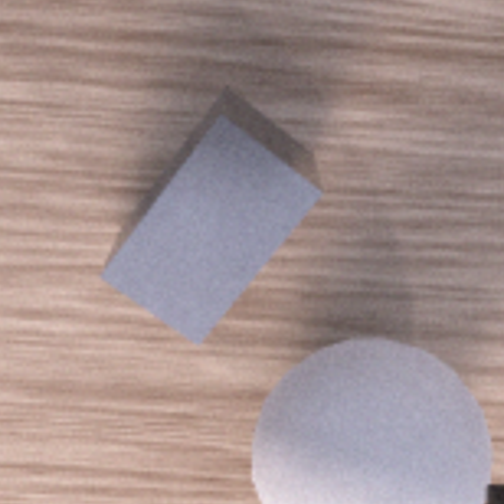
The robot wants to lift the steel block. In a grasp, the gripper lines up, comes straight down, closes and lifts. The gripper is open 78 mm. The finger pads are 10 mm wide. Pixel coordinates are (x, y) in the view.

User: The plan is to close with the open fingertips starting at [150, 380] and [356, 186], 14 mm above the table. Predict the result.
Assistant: A finger catches its edge, and pushes it aside.
